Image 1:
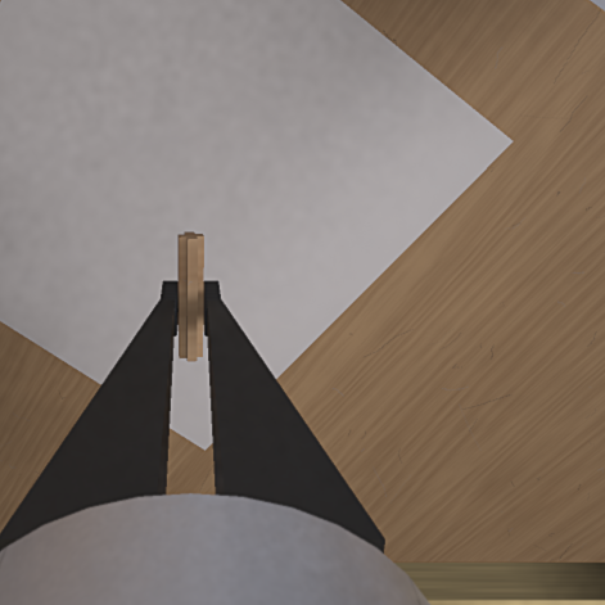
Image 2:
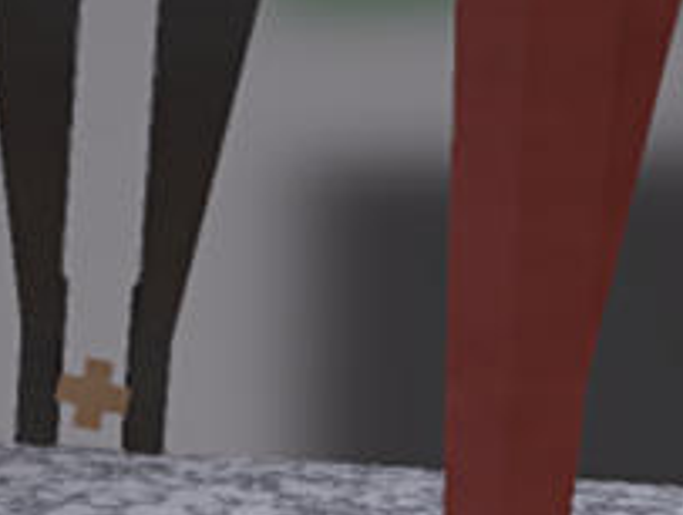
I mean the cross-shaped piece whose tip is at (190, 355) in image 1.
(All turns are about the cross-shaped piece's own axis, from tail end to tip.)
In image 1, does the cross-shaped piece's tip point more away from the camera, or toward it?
away

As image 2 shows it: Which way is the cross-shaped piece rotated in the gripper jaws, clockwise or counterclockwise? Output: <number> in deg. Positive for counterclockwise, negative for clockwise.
-8

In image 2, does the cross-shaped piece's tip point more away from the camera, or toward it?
toward

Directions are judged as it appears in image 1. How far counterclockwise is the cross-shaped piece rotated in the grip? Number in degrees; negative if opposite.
8
